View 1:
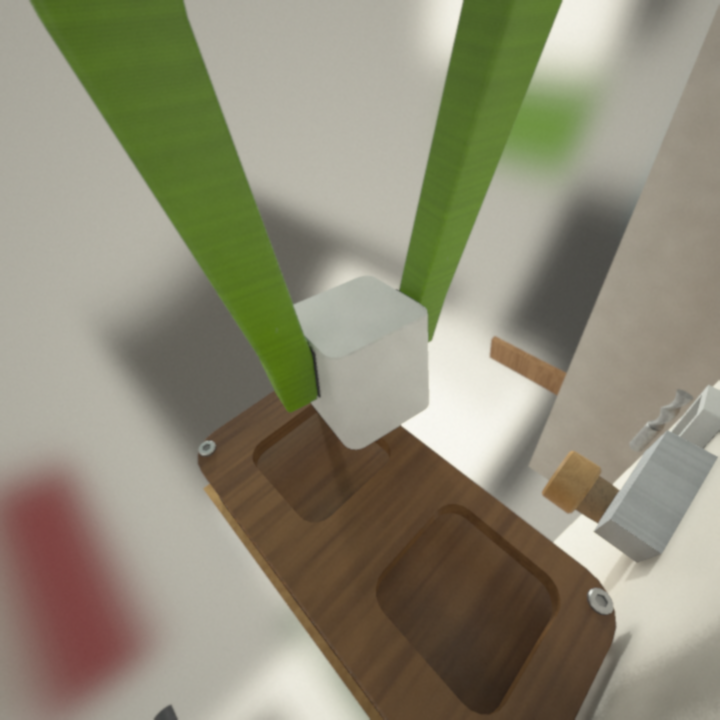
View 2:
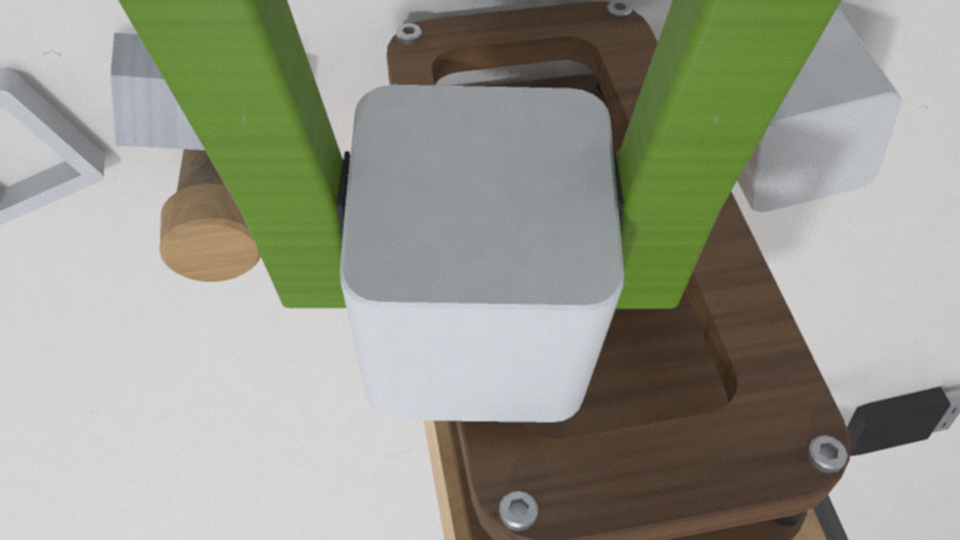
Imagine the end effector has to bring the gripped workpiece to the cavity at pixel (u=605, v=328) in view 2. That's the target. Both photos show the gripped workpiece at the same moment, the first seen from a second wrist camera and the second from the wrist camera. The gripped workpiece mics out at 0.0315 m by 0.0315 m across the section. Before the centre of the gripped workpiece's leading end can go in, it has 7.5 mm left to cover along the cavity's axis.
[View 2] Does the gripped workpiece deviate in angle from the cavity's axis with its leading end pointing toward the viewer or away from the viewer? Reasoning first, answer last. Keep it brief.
If it were straight, the gripped workpiece would be seen about 34° from end-on
It's seen about 27° from end-on
Its back end leans 34 - 27 = 7° toward the viewer, so its leading end points away from the viewer
Answer: away

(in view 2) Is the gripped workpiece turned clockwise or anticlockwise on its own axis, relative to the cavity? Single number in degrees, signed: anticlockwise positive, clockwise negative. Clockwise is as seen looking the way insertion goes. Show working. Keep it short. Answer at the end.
Across its leading end, its midline runs from (373, 321) to (576, 324)
Matched to the cavity, that would run from (374, 338) to (573, 307)
So it's rolled about 11° clockwise
Answer: -11

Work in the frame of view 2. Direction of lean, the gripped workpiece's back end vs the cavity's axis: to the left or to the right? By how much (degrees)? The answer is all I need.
2° right

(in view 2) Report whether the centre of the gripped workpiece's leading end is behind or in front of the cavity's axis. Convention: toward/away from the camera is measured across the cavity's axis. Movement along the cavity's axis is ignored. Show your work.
View 2: leading end at (475, 322), cavity at (605, 328)
View 1: leading end at (367, 400), cavity at (321, 452)
Let g be the gap along the axis, d the offset away from view 2's camera, and s the offset to the right in view 2
s ≈ -20.2 mm
In view 2 it looks -3.5 mm out along the axis: 0.57 g + 0.82 d + 0.1 s = -3.5
In view 1 it looks 12.9 mm out along the axis: 0.53 g - 0.83 d - 0.15 s = 12.9
Solving: g = 7.6 mm, d = -7.1 mm
Answer: in front
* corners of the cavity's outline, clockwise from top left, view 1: (244, 453), (326, 392), (399, 451), (313, 532)
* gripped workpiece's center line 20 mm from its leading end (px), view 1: (359, 353)
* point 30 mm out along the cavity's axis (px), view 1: (308, 393)
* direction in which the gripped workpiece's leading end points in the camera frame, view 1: [0.13, 0.76, 0.63]
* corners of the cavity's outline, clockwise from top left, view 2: (477, 259), (675, 230), (750, 406), (522, 445)
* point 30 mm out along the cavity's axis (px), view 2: (633, 203)
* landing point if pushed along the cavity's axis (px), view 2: (474, 349)
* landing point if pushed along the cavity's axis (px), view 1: (368, 413)

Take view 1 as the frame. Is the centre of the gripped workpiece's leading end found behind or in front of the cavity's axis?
behind

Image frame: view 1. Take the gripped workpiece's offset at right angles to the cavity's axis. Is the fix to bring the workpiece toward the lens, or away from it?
Toward the lens, 12.8 mm.
